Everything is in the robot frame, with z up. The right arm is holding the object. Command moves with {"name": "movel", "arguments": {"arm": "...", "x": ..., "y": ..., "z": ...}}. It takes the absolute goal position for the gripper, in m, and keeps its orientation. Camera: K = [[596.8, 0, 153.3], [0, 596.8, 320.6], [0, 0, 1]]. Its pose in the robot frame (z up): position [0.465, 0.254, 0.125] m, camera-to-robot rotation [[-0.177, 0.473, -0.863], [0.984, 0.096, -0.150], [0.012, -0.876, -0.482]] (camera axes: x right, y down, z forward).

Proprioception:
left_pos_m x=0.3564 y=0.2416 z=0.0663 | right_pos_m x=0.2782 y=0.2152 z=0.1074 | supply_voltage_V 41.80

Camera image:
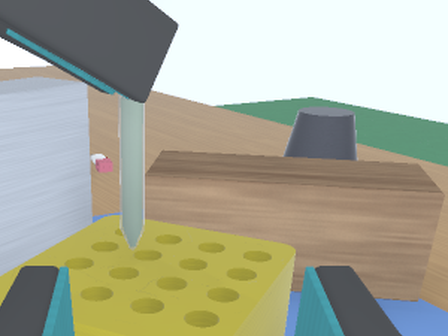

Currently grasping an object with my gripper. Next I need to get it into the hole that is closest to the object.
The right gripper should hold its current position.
{"name": "movel", "arguments": {"arm": "right", "x": 0.2782, "y": 0.2152, "z": 0.1074}}

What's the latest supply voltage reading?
41.80 V
